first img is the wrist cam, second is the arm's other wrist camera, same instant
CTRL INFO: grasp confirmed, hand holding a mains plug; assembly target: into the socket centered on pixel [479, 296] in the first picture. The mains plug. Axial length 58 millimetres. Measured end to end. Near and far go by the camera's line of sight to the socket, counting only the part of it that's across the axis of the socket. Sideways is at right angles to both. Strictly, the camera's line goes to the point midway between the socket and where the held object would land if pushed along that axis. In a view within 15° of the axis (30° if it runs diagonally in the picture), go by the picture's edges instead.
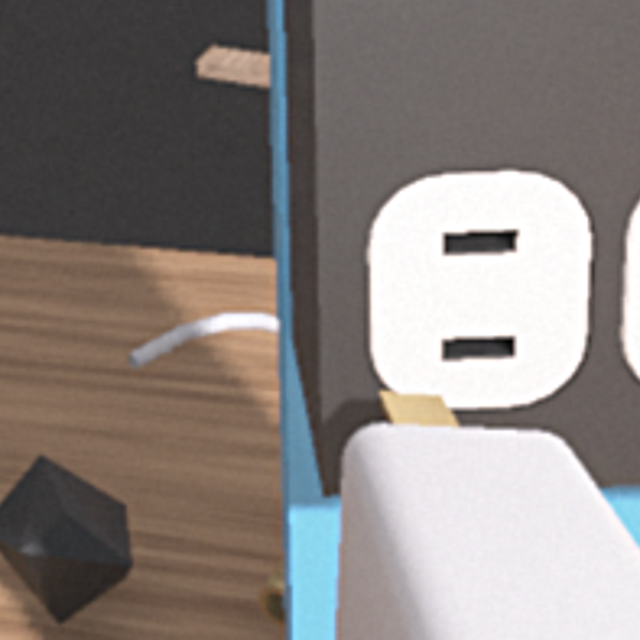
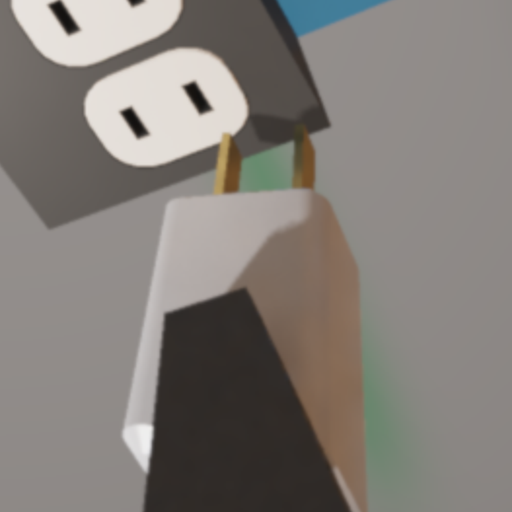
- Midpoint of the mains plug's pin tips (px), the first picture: (406, 458)
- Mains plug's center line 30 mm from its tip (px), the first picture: (478, 621)
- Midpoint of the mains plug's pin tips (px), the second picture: (268, 139)
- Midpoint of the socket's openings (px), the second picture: (165, 110)
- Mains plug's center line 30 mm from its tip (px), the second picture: (256, 291)
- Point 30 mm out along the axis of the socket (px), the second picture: (181, 239)
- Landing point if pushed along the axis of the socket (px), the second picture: (261, 115)
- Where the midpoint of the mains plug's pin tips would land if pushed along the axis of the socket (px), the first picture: (394, 417)
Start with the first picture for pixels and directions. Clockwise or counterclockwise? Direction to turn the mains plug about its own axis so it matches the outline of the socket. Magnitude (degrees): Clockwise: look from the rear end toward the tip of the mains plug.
Counterclockwise, 6°
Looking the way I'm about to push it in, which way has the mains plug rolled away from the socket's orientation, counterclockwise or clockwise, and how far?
Clockwise, 6°.
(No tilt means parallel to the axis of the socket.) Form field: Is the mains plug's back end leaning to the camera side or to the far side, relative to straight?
The back end leans 13° to the camera side.
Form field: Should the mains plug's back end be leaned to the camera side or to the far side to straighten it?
The back end should be leaned 13° to the far side.
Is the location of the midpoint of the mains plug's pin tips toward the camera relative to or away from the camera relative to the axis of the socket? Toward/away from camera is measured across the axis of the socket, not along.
Away
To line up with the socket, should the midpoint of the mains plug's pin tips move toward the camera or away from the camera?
Toward
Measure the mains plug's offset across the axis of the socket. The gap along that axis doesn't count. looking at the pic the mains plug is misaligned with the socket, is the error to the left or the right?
to the left
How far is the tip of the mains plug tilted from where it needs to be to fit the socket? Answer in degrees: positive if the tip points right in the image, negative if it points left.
-5°
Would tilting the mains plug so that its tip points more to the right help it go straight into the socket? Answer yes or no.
yes
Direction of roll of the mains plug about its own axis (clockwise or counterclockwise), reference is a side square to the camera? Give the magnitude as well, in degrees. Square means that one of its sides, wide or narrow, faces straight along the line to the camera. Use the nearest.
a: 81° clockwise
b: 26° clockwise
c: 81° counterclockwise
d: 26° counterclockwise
b
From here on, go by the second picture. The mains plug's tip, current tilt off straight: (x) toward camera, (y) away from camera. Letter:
x
